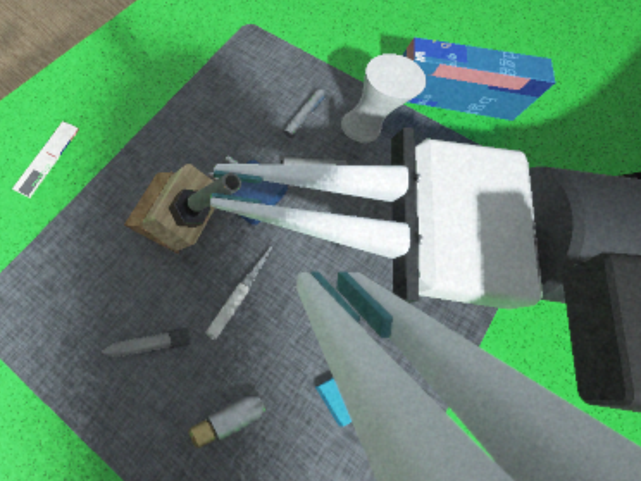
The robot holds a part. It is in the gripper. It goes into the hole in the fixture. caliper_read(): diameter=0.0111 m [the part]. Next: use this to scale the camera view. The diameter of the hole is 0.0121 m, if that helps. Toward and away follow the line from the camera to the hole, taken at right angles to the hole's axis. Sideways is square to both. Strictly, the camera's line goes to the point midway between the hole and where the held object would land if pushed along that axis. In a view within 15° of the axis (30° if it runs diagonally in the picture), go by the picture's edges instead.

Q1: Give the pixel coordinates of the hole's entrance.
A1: (193, 206)

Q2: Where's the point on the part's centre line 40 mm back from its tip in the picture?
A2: (226, 185)

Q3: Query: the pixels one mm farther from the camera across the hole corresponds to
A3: 1.4

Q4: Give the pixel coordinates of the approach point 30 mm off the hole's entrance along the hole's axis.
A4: (215, 194)

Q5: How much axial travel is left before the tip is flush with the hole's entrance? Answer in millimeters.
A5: 9.9 mm

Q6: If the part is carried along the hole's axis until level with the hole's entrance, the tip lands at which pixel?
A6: (189, 206)

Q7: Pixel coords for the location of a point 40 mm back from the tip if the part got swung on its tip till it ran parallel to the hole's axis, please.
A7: (226, 185)

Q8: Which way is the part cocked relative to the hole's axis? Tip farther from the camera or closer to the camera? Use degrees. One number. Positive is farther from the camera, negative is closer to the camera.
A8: 0

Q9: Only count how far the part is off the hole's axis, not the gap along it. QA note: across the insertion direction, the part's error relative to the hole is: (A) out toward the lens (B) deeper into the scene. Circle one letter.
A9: A

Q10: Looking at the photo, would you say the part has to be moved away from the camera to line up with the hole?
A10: Yes
